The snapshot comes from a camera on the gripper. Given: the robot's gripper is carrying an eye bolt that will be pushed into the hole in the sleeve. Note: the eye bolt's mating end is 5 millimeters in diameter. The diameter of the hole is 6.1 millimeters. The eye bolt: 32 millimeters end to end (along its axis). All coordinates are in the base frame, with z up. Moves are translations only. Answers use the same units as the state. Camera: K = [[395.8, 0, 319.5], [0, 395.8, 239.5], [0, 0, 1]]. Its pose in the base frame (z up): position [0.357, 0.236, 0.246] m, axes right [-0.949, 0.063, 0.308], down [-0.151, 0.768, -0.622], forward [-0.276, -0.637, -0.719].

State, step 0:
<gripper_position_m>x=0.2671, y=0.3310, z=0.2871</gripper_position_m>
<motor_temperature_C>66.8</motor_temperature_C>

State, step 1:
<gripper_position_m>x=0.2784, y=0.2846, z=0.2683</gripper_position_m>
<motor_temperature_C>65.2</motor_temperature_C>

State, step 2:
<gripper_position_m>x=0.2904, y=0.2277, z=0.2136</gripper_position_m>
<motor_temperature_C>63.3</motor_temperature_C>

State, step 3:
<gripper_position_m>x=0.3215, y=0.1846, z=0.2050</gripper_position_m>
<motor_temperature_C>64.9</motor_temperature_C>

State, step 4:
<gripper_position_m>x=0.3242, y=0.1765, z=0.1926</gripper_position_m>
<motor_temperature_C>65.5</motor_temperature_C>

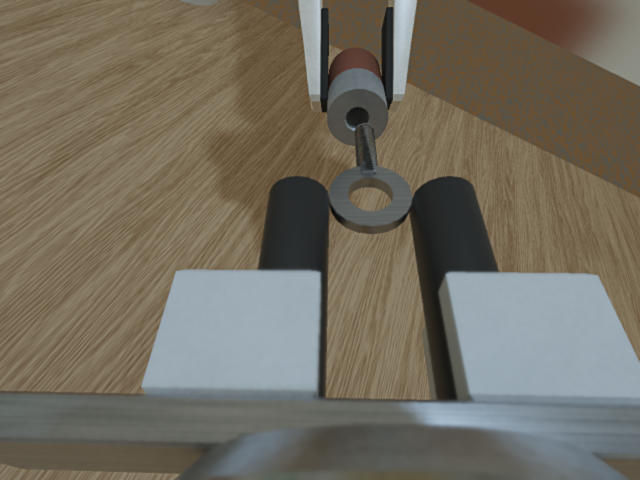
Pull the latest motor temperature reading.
65.5 C
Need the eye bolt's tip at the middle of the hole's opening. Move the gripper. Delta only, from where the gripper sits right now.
x=0.0007, y=-0.0058, z=-0.0006
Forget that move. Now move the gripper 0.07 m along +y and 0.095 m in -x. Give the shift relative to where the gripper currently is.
x=-0.0950, y=0.0700, z=0.0000
